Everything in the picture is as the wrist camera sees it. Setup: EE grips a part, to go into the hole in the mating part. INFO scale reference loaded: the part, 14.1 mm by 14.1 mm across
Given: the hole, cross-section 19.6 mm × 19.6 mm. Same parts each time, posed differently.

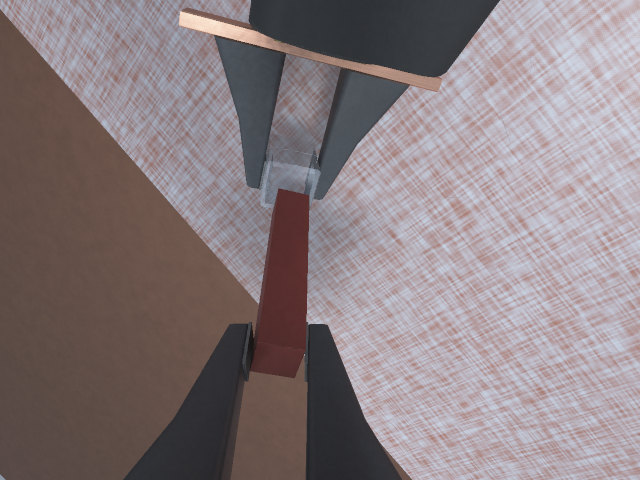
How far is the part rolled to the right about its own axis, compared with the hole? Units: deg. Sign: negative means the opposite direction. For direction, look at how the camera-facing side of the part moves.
+1

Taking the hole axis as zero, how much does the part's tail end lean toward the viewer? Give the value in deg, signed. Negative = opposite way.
-2

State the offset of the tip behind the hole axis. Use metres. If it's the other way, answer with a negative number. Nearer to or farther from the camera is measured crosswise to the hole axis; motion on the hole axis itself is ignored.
+0.0029

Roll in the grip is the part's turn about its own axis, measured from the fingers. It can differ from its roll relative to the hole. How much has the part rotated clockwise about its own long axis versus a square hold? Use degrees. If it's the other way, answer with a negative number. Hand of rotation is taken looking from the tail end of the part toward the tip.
+15

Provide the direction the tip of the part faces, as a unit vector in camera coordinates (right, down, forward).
[-0.01, -0.61, 0.79]

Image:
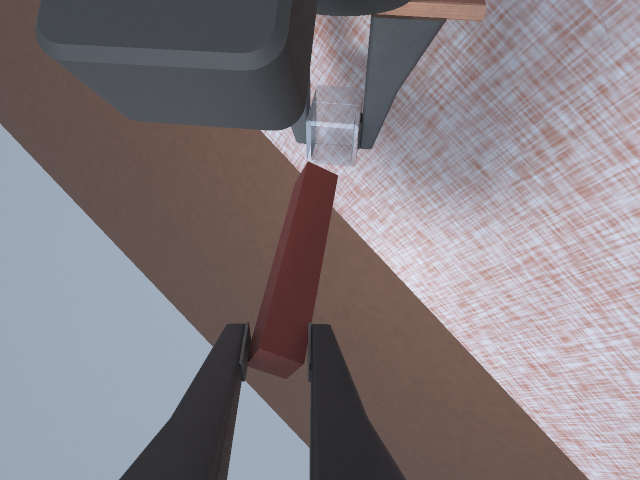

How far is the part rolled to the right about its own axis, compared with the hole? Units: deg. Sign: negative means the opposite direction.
+25

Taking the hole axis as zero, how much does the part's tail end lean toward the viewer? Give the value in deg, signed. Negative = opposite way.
0

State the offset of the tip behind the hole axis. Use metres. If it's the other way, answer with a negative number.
-0.0020

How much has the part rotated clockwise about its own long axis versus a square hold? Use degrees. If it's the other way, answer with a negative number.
+25

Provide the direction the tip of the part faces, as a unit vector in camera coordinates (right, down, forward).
[0.14, -0.74, 0.65]

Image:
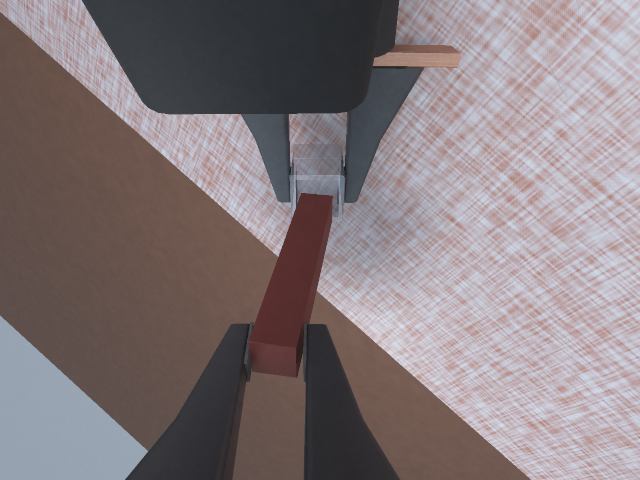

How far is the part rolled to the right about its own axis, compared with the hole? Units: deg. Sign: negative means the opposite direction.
0

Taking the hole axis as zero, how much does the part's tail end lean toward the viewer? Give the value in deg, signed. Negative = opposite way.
+1

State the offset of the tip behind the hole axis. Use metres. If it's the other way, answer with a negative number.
+0.0023

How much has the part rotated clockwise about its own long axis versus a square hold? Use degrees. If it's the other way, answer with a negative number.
0

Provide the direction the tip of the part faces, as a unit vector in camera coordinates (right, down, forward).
[0.15, -0.59, 0.79]

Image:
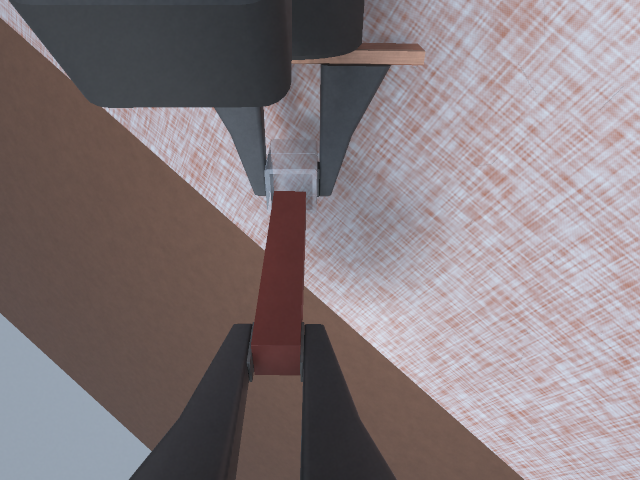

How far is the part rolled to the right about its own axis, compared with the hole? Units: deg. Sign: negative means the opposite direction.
0

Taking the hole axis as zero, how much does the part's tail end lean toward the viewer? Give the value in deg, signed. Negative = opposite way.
0

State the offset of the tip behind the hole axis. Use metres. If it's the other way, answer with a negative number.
0.0000

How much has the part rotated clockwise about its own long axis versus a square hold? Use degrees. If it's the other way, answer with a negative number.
0

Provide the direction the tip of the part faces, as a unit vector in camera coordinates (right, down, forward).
[-0.01, -0.61, 0.79]

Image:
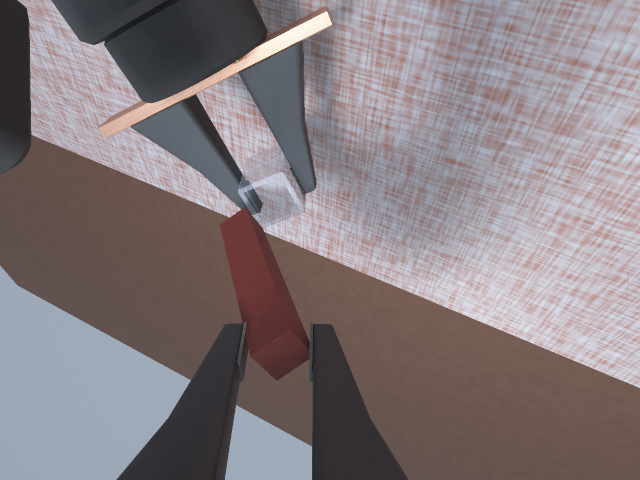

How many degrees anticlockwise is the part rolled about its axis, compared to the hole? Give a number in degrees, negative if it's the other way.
+4

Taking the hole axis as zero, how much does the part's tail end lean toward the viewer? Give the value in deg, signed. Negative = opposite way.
+12

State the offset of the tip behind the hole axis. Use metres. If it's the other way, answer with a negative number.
+0.0092

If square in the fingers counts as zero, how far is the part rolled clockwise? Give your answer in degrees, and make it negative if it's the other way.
-31

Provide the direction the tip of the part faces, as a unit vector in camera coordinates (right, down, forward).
[-0.30, -0.47, 0.83]

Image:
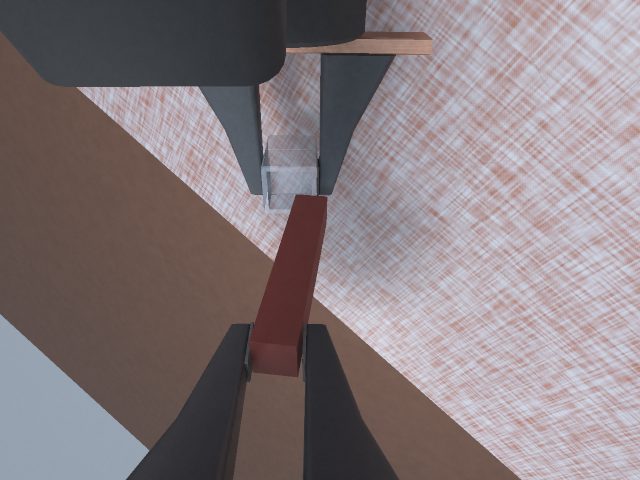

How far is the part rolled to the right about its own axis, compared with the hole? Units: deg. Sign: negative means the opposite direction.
0

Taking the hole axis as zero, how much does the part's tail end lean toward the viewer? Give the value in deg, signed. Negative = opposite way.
+1

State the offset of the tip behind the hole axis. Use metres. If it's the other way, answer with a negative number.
+0.0078

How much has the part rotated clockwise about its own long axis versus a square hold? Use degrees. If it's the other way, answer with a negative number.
0

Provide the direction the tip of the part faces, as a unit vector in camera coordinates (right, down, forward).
[0.11, -0.58, 0.80]

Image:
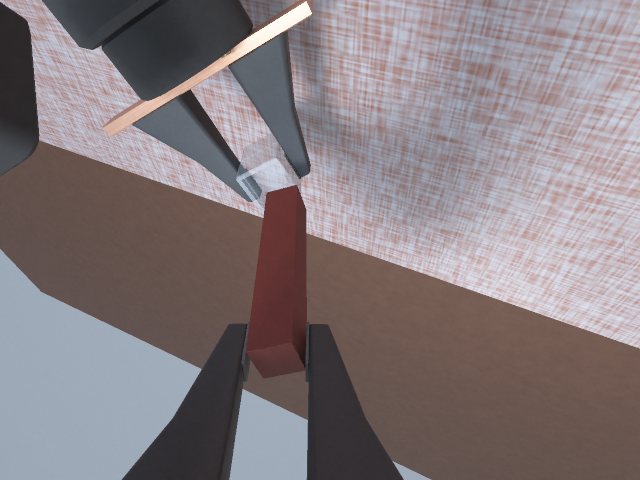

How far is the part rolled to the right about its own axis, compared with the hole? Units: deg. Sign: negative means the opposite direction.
+12

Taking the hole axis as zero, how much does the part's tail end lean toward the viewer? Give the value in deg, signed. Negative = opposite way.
0

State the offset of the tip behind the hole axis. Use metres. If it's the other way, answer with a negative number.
-0.0073

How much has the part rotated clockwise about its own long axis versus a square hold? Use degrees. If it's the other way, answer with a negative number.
-17

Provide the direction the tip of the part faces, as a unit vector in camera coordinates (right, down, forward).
[-0.03, -0.63, 0.78]
